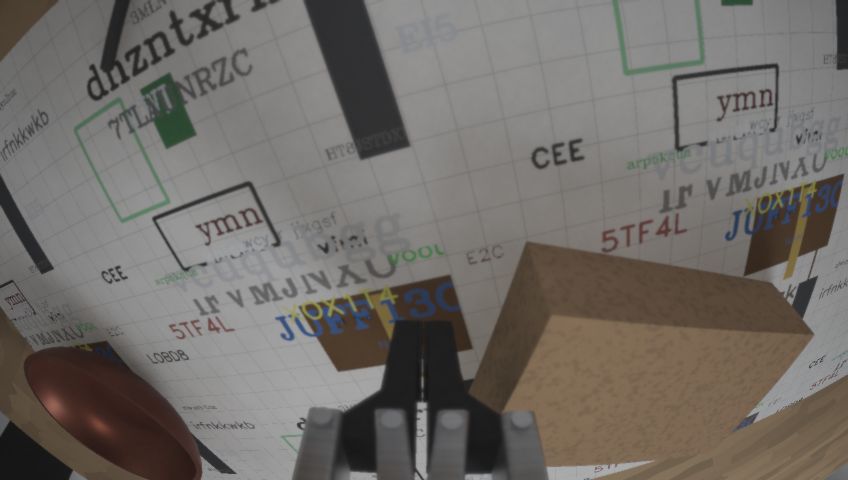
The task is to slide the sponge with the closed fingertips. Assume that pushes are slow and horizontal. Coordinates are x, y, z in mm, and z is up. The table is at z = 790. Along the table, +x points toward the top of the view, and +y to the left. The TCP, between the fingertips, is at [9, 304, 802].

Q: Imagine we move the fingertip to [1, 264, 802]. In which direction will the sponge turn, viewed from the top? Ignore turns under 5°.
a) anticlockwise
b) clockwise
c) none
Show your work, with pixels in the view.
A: The push goes from [423, 342] to [550, 357].
In the view, it goes mostly right.
The center of mass is at [645, 374]. Projected to the push's height, it's at [643, 368].
The push's line passes through the center of mass.
Pushing right, through the center of mass, slides it with almost no turn.
Answer: c
